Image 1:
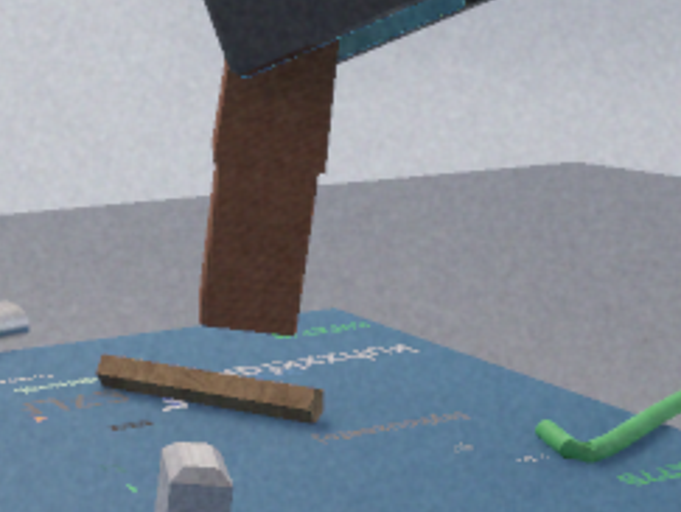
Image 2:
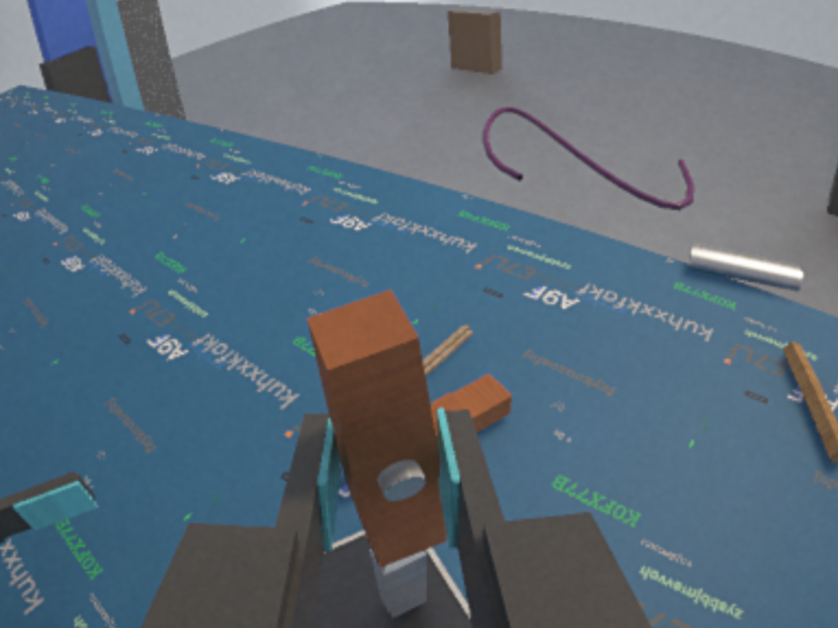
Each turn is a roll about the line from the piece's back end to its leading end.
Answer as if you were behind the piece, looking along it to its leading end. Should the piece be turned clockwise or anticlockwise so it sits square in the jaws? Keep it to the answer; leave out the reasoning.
clockwise

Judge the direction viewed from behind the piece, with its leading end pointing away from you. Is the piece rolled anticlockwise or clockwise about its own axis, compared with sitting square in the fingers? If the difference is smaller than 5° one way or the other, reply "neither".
anticlockwise

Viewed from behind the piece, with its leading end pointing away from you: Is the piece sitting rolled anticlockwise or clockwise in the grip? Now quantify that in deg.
20° anticlockwise
